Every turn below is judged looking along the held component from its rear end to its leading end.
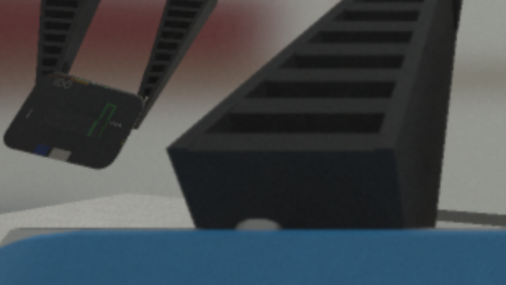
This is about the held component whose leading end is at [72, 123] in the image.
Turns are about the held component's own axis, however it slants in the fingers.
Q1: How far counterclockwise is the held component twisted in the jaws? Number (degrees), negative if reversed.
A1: 14
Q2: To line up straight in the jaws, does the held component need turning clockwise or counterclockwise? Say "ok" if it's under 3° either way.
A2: clockwise
